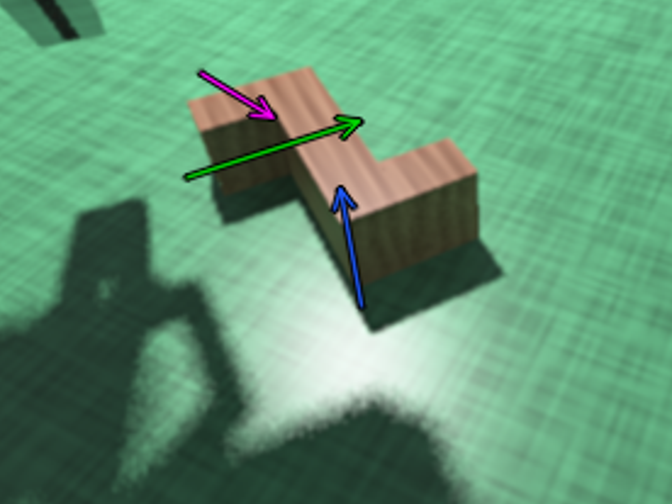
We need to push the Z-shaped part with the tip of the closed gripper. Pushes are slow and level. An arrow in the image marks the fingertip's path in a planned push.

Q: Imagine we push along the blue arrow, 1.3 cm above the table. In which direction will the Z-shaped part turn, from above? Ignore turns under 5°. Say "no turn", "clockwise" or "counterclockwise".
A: no turn
